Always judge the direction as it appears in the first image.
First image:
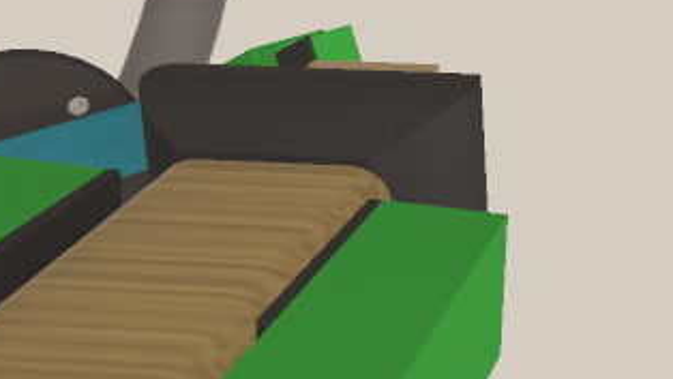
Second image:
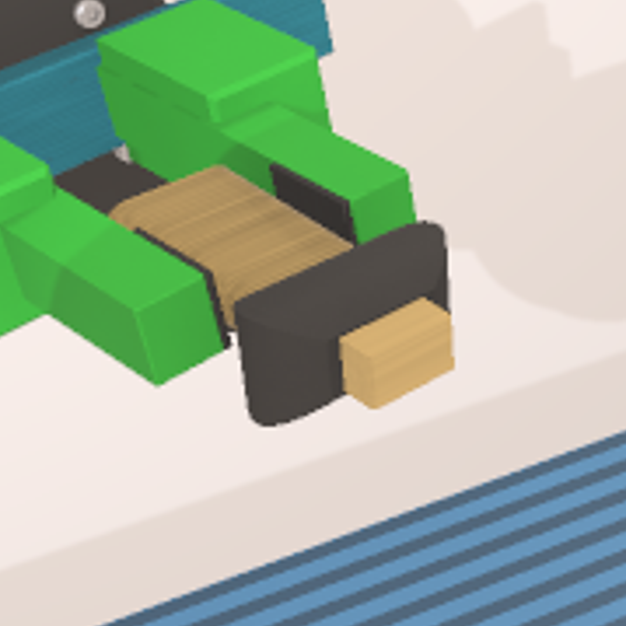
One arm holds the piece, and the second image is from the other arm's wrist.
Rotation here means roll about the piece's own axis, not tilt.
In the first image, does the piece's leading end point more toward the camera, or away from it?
away
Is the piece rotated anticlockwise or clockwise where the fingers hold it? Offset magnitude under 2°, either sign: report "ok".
anticlockwise
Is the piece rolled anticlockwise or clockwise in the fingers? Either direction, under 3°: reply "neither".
anticlockwise
